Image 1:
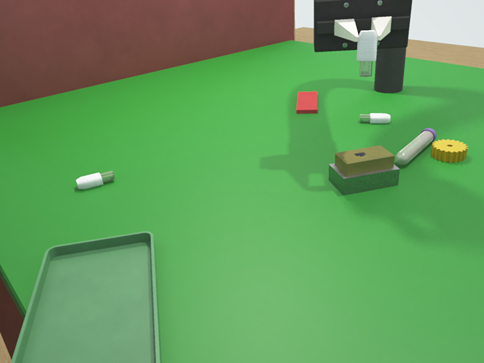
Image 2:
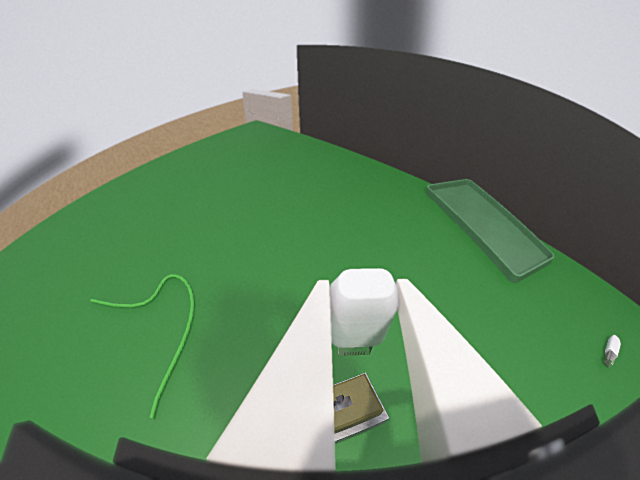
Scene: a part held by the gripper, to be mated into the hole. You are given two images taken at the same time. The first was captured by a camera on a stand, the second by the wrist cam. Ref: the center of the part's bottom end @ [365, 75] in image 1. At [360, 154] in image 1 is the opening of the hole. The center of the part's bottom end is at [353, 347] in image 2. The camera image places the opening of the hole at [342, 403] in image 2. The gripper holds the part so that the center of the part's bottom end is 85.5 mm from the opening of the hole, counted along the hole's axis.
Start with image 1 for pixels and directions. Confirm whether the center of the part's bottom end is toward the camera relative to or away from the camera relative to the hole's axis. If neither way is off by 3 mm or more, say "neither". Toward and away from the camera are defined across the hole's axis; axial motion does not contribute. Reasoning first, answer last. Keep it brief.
Image 1: leading end at [365, 75], hole at [360, 154]
Image 2: leading end at [353, 347], hole at [342, 403]
Let g be the gap along the axis, d the offset away from image 1's camera, and s the offset to the right in image 1
s ≈ 0.5 mm
In image 1 it looks 78.7 mm out along the axis: 0.91 g + 0.41 d = 78.7
In image 2 it looks 21.3 mm out along the axis: 0.27 g - 0.96 d - 0.1 s = 21.3
Solving: g = 85.7 mm, d = 1.8 mm
Answer: neither
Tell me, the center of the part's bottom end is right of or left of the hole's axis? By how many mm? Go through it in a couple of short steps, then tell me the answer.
Leading end at [365, 75], hole at [360, 154]
Gap along the axis ≈ 85.5 mm
Pushed straight in, it lands at [360, 153]
Its miss has a component of 0.5 px right
Scale that way ≈ 0.95 px/mm
Offset = 0.5 / 0.95 = 0.5 mm
Answer: Right, 0.5 mm
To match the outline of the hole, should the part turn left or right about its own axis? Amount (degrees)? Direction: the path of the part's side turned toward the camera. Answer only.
Right, 21 degrees
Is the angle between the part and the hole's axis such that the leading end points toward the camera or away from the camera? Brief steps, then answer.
If it were straight, the part would be seen about 75° from end-on
It's seen about 81° from end-on
Its top leans 81 - 75 = 6° away from the camera, so its leading end points toward the camera
Answer: Toward
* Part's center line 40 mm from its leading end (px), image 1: [367, 34]
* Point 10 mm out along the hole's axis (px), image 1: [360, 145]
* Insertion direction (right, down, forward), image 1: [0.06, 0.89, 0.46]
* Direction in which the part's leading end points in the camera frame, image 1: [0.04, 0.93, 0.37]
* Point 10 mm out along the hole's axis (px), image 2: [343, 399]
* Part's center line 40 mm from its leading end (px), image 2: [365, 290]
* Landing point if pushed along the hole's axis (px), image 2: [341, 405]
